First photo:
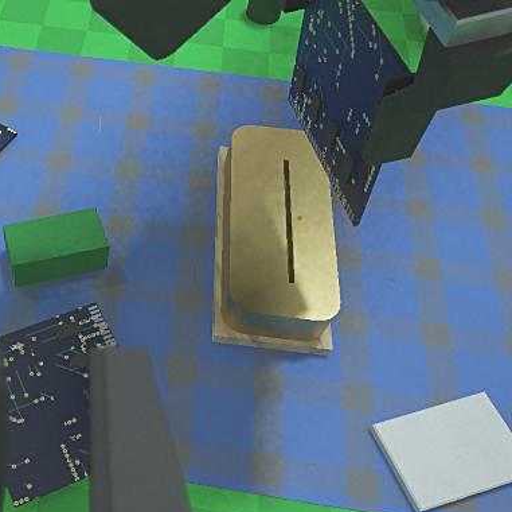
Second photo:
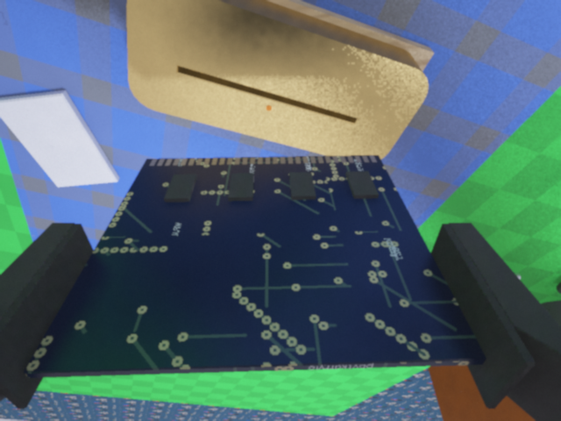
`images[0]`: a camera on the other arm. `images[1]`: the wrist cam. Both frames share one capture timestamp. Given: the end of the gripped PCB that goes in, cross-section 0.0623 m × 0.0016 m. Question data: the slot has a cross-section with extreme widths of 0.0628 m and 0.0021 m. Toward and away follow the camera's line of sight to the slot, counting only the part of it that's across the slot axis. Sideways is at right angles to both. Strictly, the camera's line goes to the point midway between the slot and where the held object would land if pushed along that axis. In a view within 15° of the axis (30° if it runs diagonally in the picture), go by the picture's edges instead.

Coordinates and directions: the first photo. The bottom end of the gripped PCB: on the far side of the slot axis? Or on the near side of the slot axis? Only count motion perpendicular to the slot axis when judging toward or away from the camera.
Near side
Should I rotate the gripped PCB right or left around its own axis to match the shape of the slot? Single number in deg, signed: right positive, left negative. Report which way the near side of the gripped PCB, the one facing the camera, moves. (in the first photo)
-17
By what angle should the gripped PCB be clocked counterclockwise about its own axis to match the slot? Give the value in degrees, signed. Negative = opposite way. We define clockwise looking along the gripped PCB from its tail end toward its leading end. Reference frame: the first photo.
-17
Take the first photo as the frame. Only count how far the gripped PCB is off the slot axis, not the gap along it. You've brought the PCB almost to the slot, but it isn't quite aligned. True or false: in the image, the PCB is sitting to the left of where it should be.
False
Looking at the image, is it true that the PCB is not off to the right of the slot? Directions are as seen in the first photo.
No
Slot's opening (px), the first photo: [289, 217]
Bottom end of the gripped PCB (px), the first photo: [320, 158]
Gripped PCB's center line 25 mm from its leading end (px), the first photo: [335, 100]
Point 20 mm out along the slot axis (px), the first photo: [305, 181]
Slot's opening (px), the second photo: [272, 97]
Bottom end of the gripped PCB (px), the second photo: [263, 159]
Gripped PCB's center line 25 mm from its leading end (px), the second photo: [262, 217]
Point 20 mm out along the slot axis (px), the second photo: [271, 130]
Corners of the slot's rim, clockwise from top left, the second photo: [179, 67], [355, 118], [353, 123], [179, 73]
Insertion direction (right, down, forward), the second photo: [0.00, -0.73, 0.69]
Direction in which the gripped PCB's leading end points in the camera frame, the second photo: [-0.03, -0.62, 0.79]
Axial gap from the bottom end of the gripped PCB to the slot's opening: 33 mm
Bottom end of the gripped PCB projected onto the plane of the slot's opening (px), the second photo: [267, 98]
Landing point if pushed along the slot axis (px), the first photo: [291, 220]
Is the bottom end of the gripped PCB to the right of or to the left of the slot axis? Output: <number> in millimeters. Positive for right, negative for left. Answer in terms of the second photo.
-2
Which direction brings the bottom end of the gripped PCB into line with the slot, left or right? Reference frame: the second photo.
Right
